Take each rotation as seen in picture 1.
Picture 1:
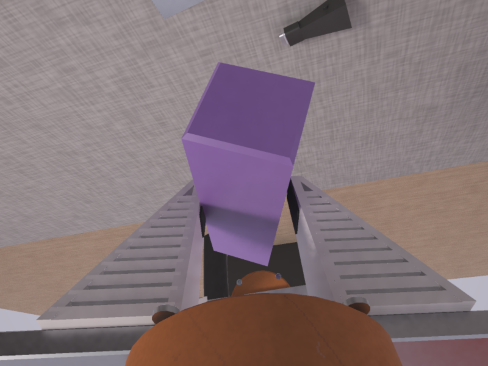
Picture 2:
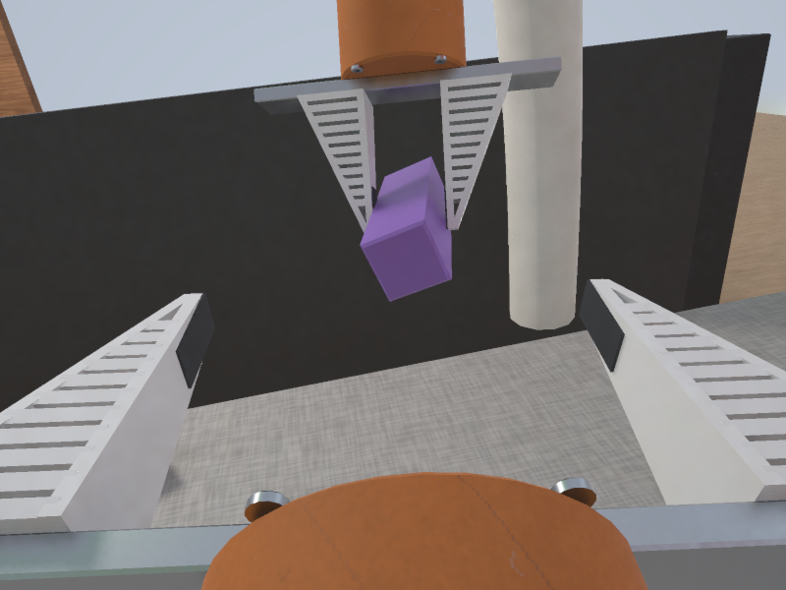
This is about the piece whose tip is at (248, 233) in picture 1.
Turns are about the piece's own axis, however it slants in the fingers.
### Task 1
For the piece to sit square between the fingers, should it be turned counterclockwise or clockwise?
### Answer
Counterclockwise
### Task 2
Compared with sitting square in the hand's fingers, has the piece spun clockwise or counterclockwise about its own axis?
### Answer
Clockwise
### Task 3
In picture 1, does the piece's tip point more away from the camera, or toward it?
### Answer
Away
